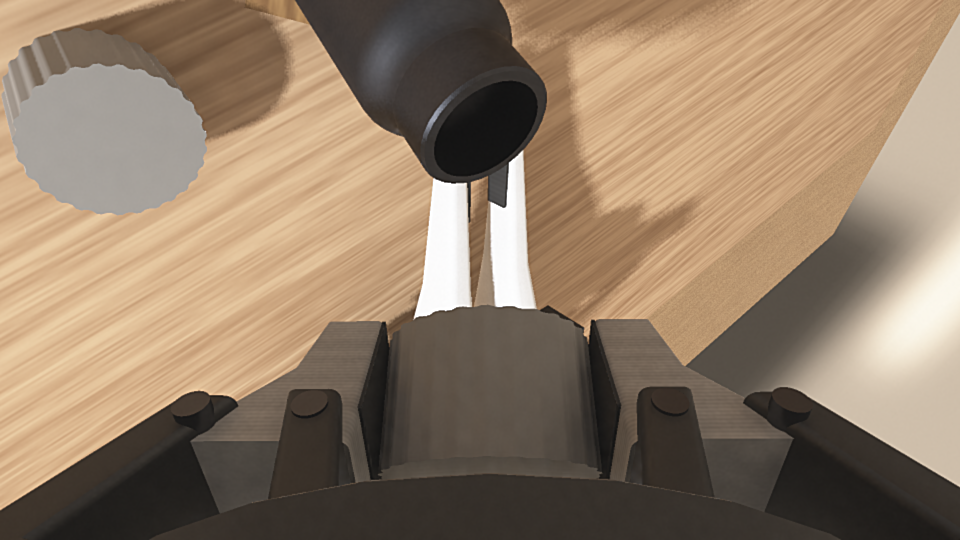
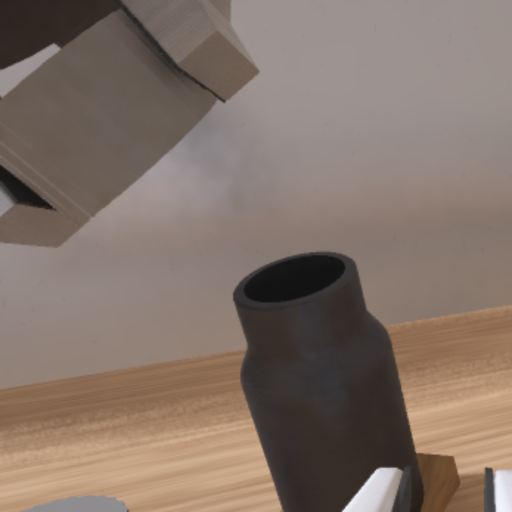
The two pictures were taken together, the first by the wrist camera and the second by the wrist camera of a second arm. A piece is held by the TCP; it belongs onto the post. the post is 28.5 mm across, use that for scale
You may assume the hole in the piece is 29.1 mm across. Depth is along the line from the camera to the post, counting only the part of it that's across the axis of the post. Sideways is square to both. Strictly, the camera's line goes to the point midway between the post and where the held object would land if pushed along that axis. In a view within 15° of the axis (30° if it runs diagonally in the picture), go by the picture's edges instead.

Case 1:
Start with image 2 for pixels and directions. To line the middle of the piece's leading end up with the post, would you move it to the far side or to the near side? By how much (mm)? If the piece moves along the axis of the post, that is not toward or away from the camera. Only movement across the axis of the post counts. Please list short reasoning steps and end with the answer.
Image 2: leading end at [148, 159], post at [295, 277]
Image 1: leading end at [488, 348], post at [487, 132]
Let g be the gap along the axis, d the offset away from image 2's camera, and s the offset to the right in image 2
s ≈ -20.7 mm
In image 2 it looks 28.8 mm out along the axis: 0.92 g + 0.39 d + 0.03 s = 28.8
In image 1 it looks 29.0 mm out along the axis: 0.8 g - 0.56 d + 0.21 s = 29.0
Solving: g = 35.6 mm, d = -8.6 mm
Final answer: Far side, 8.6 mm
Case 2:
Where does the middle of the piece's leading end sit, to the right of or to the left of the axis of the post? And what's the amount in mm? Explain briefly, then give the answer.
Leading end at [148, 159], post at [295, 277]
Gap along the axis ≈ 35.6 mm
Pushed straight on, it lands at [204, 321]
Its miss has a component of 99.7 px left
Scale that way ≈ 4.81 px/mm
Offset = 99.7 / 4.81 = 20.7 mm
Final answer: Left, 20.7 mm
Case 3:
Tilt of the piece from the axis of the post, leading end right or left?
Right
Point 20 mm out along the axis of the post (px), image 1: [542, 204]
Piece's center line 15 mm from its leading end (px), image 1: [489, 435]
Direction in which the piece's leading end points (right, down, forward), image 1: [0.00, -0.87, 0.50]
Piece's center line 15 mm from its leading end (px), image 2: [81, 98]
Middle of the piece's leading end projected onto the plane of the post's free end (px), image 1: [402, 204]
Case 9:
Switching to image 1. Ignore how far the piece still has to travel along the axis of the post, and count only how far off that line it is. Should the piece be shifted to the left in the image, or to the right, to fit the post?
It should be shifted to the right.
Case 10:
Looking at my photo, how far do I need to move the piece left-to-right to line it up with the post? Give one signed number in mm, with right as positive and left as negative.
+22.1 mm
